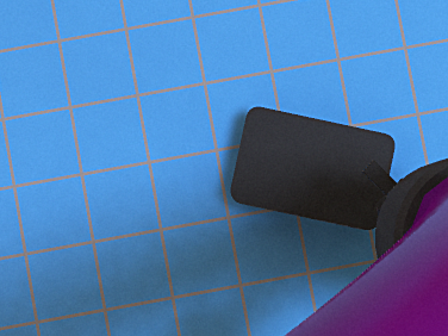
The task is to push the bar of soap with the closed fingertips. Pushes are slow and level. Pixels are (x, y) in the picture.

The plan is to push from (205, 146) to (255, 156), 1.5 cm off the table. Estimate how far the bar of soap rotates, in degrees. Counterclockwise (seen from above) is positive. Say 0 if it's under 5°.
0

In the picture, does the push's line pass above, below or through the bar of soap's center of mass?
Through it

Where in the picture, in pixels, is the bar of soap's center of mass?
(311, 169)
